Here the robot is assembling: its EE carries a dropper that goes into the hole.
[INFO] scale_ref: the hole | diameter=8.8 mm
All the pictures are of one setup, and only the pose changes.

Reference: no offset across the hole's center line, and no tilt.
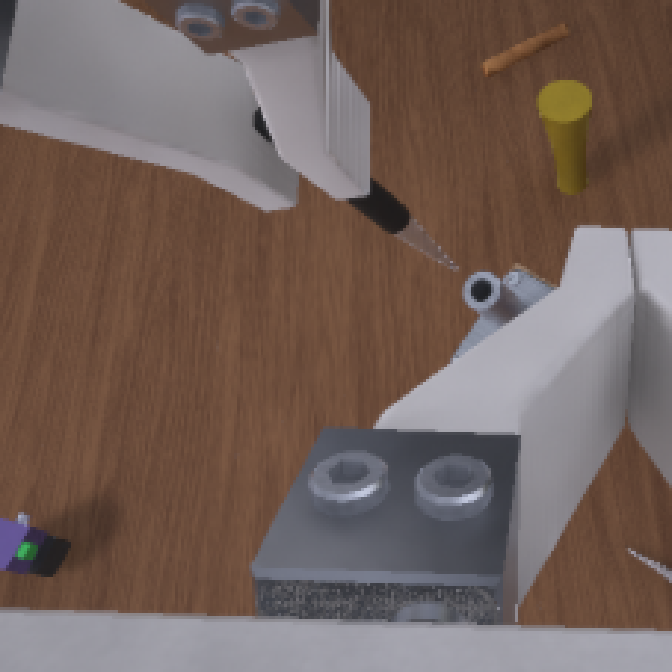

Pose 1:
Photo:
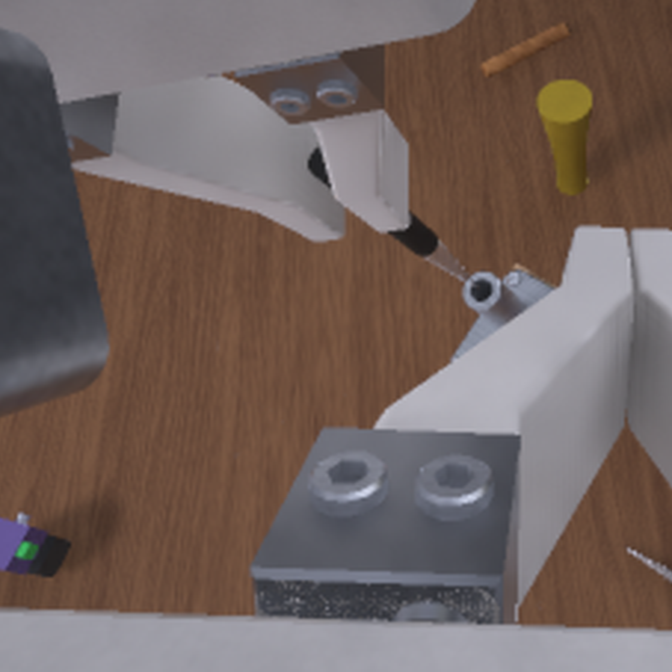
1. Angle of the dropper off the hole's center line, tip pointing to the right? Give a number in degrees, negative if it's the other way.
0

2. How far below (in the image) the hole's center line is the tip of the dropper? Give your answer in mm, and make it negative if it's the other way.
0.1

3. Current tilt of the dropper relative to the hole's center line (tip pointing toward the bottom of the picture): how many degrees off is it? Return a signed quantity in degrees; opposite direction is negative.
0

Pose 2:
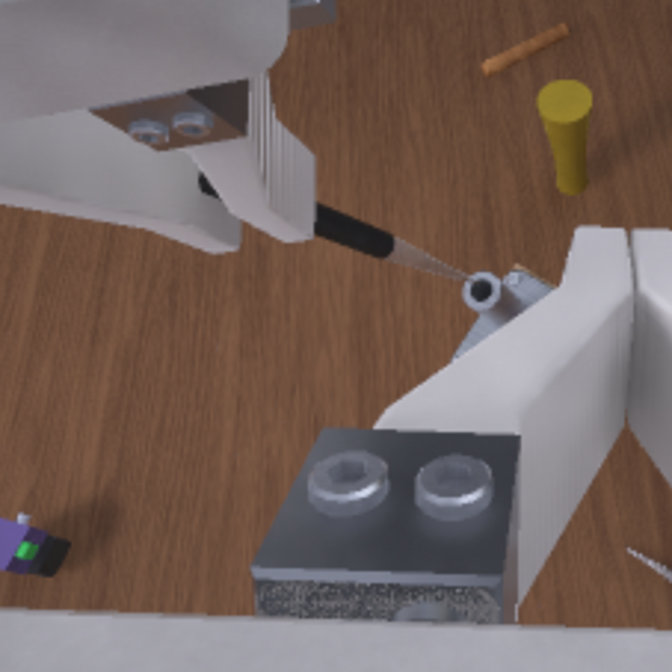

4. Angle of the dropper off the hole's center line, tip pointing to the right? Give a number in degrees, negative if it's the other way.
16

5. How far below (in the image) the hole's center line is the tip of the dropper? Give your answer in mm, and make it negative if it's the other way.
-0.2

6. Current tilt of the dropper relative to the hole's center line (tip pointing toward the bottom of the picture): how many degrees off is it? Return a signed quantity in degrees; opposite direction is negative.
-1

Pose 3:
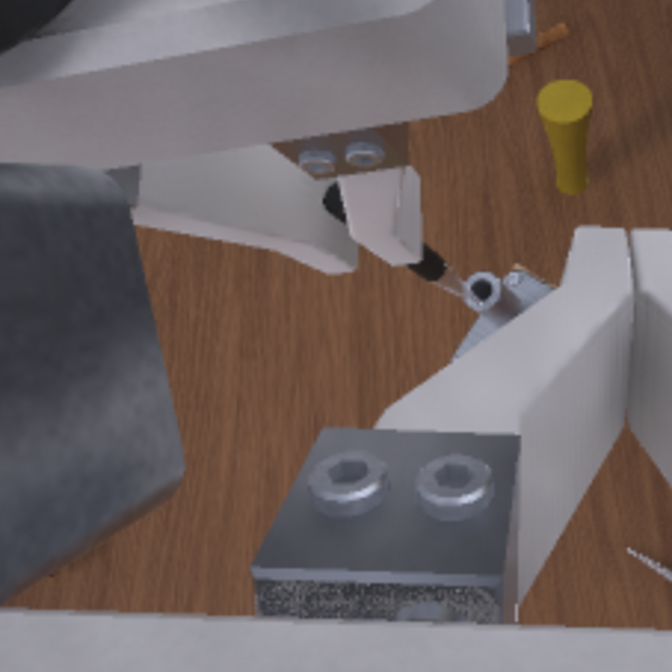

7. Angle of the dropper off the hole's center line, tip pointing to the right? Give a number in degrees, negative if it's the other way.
-1

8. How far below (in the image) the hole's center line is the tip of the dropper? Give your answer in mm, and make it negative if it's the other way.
5.7

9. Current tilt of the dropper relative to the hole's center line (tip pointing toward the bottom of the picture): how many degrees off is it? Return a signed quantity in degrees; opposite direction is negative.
-1

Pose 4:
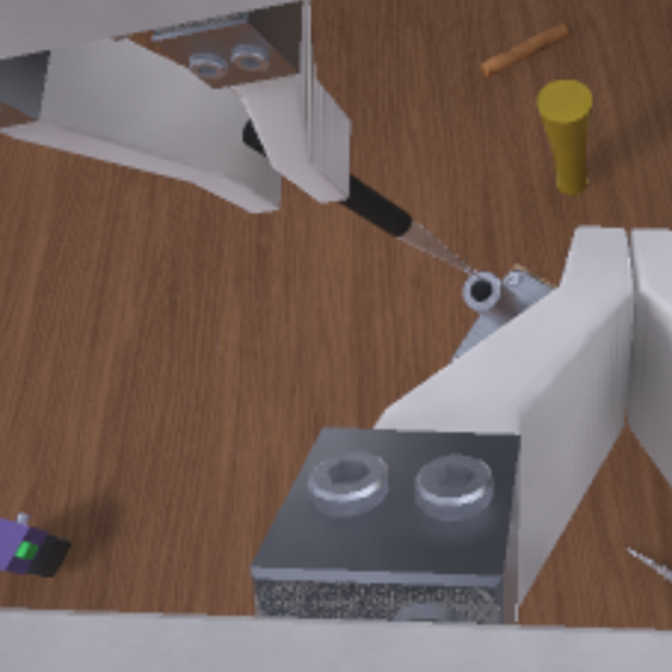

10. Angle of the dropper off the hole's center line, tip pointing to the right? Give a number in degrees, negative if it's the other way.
11

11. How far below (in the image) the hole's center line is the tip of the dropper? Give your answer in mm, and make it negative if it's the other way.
-4.5

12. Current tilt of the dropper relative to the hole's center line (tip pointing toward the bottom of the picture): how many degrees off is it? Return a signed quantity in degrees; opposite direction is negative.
4
